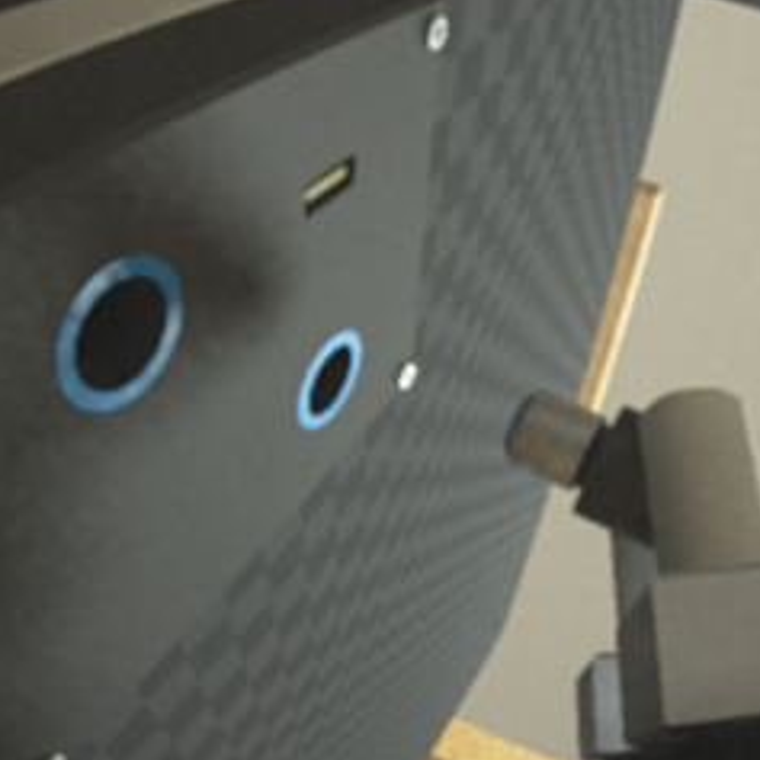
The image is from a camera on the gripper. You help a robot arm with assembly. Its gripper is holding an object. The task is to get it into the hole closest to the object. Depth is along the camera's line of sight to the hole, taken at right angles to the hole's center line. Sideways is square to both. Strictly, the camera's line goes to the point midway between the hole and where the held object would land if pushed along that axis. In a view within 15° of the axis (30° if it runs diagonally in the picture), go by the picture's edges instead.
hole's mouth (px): (330, 380)
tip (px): (517, 421)
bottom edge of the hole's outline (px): (313, 416)
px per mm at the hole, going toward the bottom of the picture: 6.1
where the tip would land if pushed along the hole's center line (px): (355, 348)
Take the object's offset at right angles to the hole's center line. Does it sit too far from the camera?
Yes.
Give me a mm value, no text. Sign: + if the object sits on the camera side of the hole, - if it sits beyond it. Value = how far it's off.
-4
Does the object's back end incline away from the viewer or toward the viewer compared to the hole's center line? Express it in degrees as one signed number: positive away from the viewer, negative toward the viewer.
-2
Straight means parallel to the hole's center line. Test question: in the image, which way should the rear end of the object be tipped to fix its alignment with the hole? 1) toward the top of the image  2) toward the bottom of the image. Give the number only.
1
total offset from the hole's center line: 7 mm
